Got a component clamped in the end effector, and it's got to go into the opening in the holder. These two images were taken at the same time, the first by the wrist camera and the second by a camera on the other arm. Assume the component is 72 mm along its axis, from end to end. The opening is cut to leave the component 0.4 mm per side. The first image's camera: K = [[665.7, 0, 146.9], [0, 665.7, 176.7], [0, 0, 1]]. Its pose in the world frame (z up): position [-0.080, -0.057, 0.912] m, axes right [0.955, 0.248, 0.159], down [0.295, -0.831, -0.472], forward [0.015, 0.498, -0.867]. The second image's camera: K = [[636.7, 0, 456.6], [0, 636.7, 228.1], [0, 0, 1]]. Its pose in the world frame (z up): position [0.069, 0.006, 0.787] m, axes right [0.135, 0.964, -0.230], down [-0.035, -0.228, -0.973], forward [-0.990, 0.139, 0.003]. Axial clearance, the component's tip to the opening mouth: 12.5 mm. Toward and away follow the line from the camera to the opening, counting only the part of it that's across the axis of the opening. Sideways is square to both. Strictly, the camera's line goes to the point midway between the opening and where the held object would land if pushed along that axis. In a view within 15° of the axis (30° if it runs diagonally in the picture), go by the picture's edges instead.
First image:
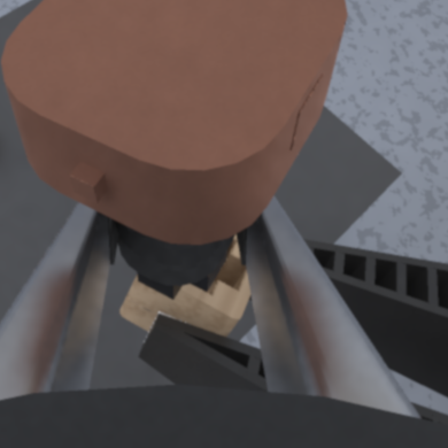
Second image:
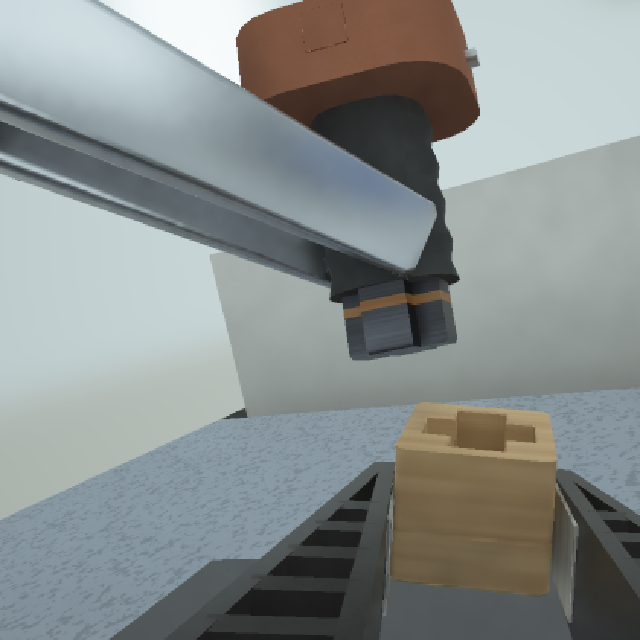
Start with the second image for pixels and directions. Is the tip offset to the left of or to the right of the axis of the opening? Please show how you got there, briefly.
Tip at (405, 351), opening at (479, 428)
Gap along the axis ≈ 12.5 mm
Pushed straight in, it lands at (402, 410)
Its miss has a component of 78.2 px to the left
Scale that way ≈ 4.93 px/mm
Offset = 78.2 / 4.93 = 15.9 mm
=> Left

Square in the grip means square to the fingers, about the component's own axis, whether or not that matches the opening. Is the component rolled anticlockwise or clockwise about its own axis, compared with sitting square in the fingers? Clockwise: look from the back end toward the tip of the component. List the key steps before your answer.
Across its tip, its midline runs from (360, 360) to (451, 342)
Square in the fingers, that would run from (358, 359) to (450, 344)
So it's rolled about 30° clockwise
=> Clockwise

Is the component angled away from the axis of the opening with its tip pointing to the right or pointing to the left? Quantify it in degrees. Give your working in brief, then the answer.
Tip at (405, 351)
50 mm back along its center line: (370, 131)
If it were straight, that would be at (418, 112)
The difference has a component of 52.5 px to the left
At about 4.6 px/mm, that's 52.5 / 4.6 = 11.4 mm
Its back end leans asin(11.4 / 50) = 13° that way, so its tip points to the right
=> Right, 13°

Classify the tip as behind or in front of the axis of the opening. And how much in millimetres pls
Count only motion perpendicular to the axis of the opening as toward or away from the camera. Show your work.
The second image: tip at (405, 351), opening at (479, 428)
The first image: tip at (177, 258), opening at (208, 256)
Let g be the gap along the axis, d the offset away from the second image's camera, and s the offset to the right in the second image
s ≈ -15.9 mm
In the second image it looks 14.2 mm out along the axis: 0.95 g + 0.32 d + 0.02 s = 14.2
In the first image it looks -6.0 mm across the axis (right is positive): -0.99 d - 0.15 s = -6.0
Solving: g = 12.4 mm, d = 8.5 mm
=> Behind, 8.5 mm

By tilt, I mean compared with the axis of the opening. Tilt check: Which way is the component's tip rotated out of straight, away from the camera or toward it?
The tip is rotated 15° toward the camera.

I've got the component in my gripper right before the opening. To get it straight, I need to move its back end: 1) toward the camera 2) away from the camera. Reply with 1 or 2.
1

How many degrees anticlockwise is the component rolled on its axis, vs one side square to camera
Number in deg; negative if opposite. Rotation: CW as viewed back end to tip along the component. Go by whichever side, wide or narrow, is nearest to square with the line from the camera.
-16

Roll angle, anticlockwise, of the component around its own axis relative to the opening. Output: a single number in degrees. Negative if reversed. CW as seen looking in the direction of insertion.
-6
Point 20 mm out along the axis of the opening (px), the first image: (235, 209)
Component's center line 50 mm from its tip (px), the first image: (177, 120)
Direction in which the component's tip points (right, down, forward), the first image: [0.04, 0.59, 0.81]
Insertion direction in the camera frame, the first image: [-0.28, 0.67, 0.69]
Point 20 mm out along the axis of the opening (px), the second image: (485, 327)
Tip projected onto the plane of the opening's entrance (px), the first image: (162, 287)
